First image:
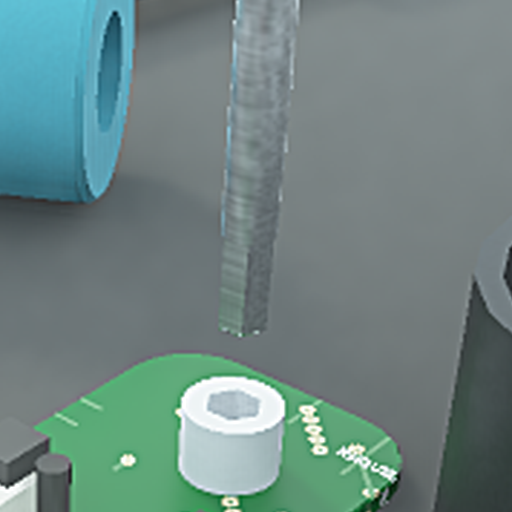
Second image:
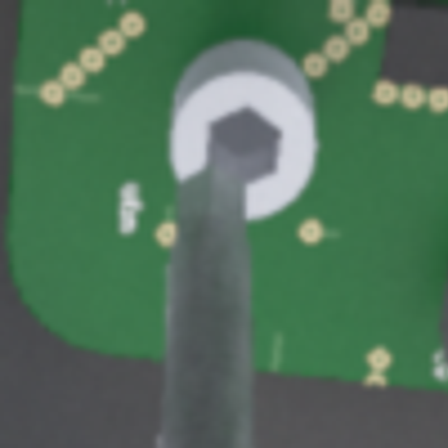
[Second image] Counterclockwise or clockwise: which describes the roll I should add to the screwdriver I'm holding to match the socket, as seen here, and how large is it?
Clockwise, 5°.
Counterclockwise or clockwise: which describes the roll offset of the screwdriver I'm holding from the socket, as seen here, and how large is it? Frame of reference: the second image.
Counterclockwise, 5°.
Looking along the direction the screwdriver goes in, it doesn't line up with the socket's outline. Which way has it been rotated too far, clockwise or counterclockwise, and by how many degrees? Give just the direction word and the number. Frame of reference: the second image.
counterclockwise 5
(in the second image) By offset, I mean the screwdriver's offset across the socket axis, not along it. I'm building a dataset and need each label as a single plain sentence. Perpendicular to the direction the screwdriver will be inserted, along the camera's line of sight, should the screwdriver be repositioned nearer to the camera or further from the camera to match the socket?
It should be repositioned nearer to the camera.
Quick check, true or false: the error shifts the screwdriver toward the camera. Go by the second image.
False
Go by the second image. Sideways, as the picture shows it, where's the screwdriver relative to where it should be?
Too far left
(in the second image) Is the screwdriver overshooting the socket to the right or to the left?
left
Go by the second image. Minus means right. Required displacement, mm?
-2.2 mm
